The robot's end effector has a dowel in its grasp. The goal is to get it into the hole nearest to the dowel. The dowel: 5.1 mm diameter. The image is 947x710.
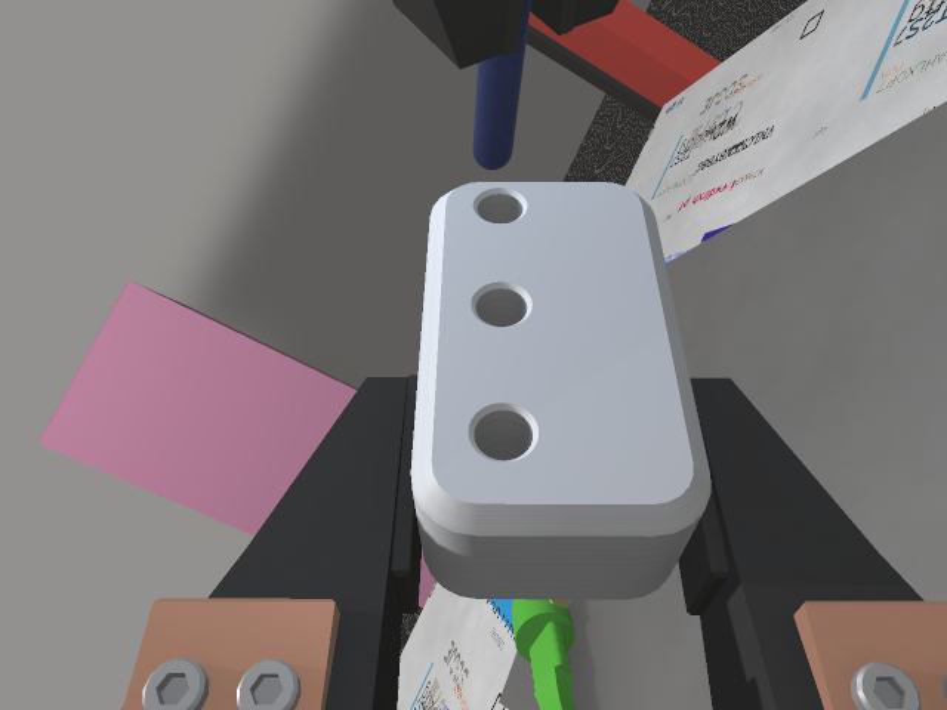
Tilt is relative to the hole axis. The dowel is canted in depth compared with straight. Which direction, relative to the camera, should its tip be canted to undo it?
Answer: Toward the camera
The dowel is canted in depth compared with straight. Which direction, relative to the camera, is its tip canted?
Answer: Away from the camera
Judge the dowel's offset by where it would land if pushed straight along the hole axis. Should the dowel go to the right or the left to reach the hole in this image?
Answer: The right
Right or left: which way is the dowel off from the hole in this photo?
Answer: It's off to the left.
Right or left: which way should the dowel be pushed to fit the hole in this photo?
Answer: It should be pushed to the right.
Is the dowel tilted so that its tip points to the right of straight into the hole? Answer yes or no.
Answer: no
